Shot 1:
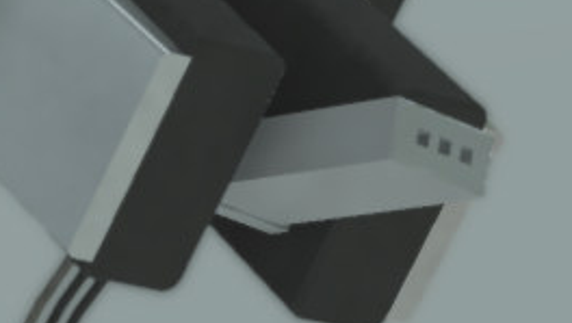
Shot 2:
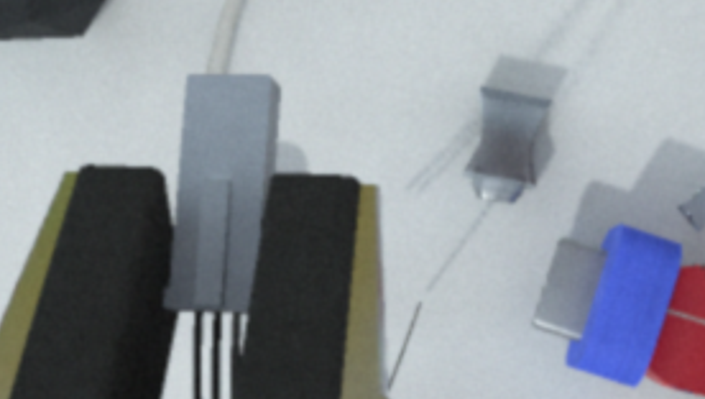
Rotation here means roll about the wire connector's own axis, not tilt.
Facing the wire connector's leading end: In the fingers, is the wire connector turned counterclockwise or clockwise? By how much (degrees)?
7° clockwise
